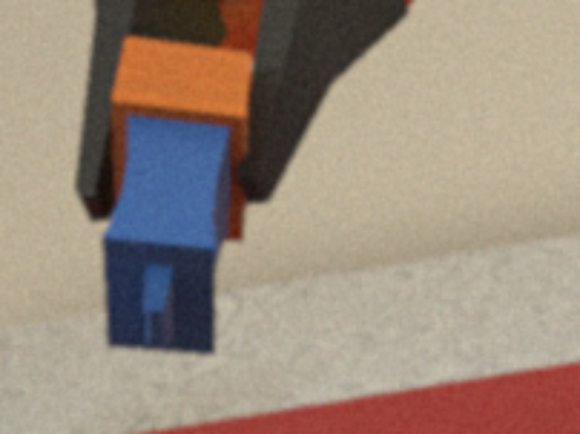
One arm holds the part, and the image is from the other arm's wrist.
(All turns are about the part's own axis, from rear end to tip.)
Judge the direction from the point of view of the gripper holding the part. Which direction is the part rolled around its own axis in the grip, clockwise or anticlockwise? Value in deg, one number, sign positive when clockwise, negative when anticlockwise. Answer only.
-19
